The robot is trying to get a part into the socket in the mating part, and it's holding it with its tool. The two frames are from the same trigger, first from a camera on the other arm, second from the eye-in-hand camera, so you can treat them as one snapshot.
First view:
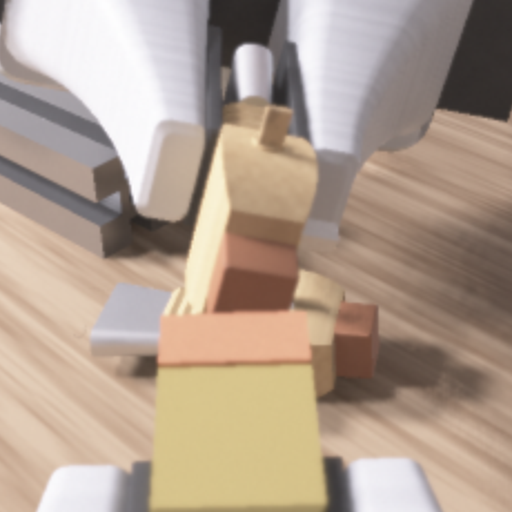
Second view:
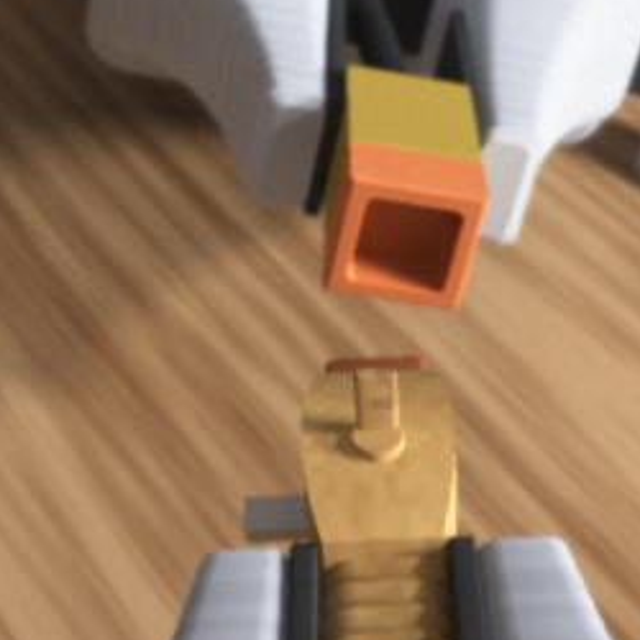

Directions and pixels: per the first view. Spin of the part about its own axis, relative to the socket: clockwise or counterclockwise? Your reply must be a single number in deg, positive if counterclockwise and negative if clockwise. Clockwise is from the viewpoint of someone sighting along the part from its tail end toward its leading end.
14
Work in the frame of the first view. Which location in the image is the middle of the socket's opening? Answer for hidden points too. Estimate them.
(234, 366)
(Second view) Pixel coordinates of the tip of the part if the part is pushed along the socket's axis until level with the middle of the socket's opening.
(371, 286)
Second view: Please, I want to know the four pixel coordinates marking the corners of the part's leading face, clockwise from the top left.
(327, 359), (421, 355), (423, 428), (331, 432)
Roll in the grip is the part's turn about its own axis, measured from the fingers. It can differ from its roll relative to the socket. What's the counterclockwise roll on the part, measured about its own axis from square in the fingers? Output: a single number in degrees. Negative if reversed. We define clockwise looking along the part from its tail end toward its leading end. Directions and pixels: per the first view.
0
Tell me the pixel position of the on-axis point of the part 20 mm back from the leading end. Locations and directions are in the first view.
(248, 199)
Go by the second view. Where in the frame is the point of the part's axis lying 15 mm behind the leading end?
(381, 520)
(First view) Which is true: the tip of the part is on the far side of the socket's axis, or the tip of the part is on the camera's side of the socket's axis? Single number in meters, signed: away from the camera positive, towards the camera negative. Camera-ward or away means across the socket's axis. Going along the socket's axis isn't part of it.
0.005
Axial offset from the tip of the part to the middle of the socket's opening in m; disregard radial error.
0.016 m
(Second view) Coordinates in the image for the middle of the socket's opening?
(405, 246)
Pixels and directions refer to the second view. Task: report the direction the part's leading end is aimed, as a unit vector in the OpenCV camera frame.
[-0.02, -0.45, 0.89]
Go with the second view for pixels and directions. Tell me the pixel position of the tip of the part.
(376, 394)
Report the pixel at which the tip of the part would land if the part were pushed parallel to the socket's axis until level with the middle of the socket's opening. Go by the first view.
(258, 407)
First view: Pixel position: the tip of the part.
(253, 302)
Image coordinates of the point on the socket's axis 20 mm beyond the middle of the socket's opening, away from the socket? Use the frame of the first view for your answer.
(231, 242)
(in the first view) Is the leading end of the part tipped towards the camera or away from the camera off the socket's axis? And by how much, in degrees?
0°
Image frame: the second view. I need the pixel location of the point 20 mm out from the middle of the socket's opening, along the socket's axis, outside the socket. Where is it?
(416, 381)
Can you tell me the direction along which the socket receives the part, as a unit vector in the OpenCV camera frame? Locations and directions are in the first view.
[0.01, 0.44, -0.90]
